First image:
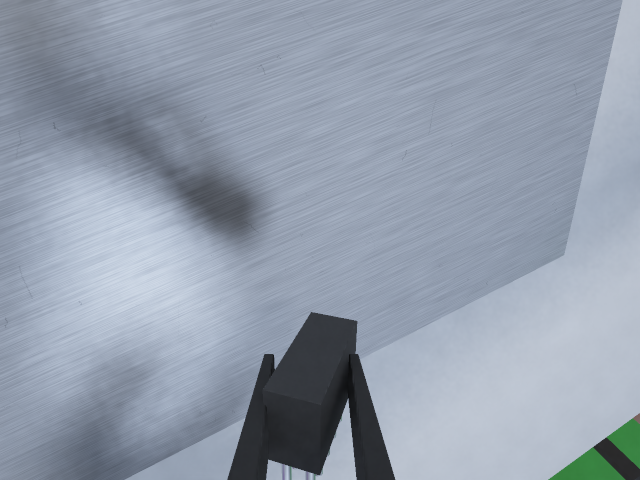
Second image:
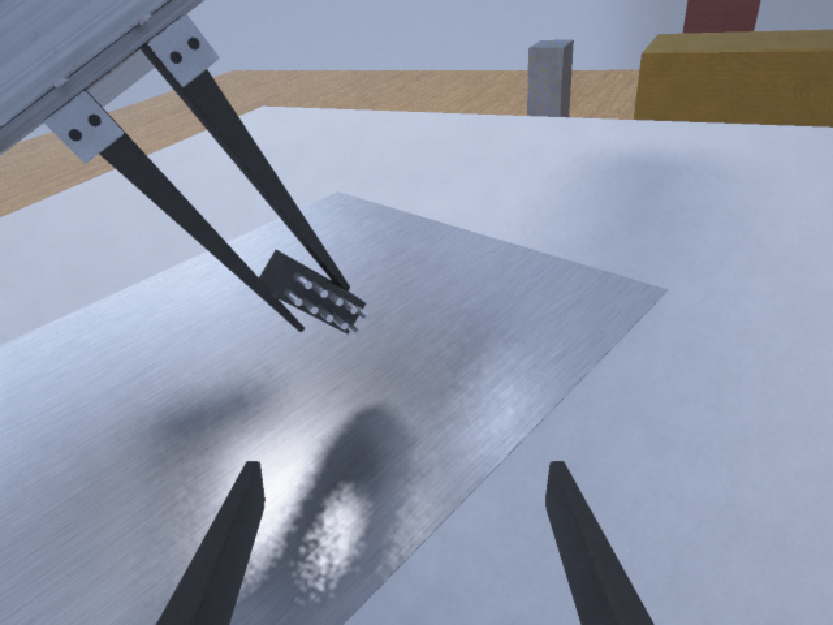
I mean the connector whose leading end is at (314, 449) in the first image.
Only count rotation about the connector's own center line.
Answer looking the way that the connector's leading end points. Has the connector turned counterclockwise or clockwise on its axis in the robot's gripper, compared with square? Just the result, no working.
clockwise
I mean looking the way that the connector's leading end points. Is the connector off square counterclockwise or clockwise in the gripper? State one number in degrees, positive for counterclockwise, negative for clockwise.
-19
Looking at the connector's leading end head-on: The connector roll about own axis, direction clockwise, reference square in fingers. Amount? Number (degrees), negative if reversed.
-19
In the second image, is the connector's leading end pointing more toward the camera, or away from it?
toward
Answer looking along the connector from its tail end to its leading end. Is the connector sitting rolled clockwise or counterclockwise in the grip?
clockwise
